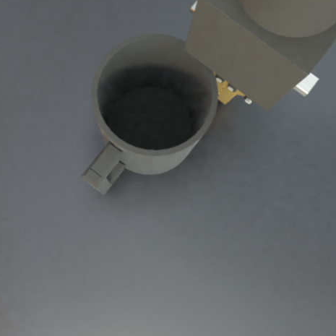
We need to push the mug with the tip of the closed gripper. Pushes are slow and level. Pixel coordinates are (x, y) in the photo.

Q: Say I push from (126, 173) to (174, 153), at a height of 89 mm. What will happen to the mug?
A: It slides, and turns counterclockwise by about 30° (seen from above).
